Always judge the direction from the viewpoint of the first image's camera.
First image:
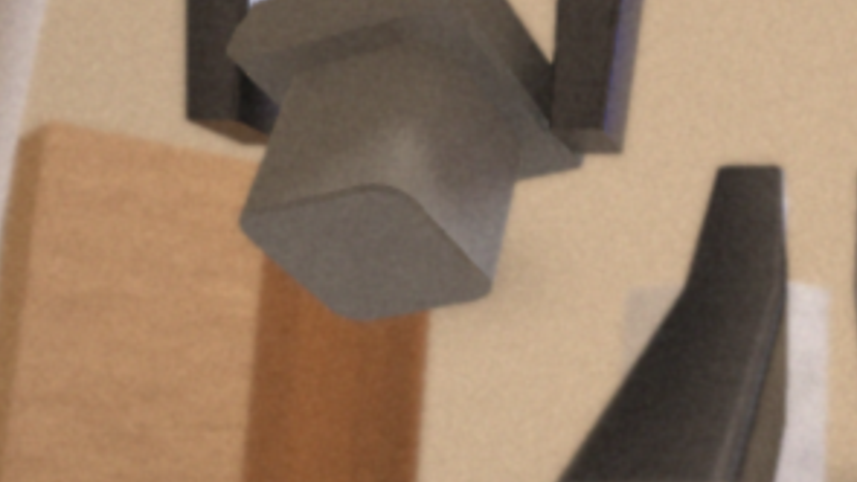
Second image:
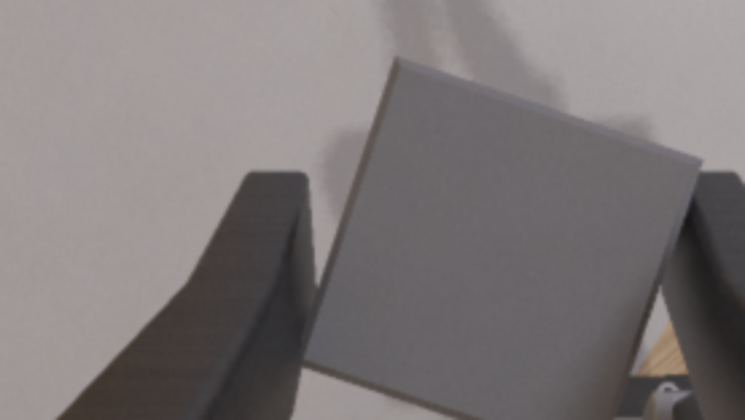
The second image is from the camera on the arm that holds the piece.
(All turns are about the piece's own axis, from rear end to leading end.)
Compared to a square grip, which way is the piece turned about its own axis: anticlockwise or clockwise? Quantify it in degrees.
Anticlockwise, 19°
